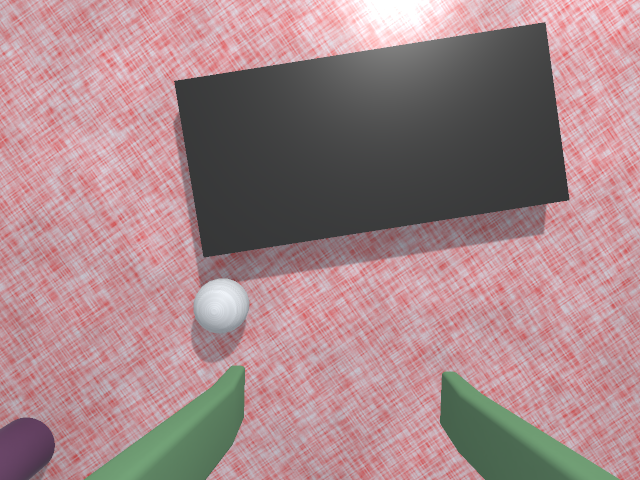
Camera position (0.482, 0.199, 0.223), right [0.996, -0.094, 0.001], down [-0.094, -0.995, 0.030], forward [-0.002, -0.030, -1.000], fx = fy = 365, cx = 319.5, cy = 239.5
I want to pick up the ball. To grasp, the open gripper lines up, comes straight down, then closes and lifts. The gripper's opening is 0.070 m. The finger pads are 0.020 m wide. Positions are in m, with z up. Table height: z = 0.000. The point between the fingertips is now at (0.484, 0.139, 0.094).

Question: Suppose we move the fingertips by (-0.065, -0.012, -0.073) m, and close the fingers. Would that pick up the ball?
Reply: No
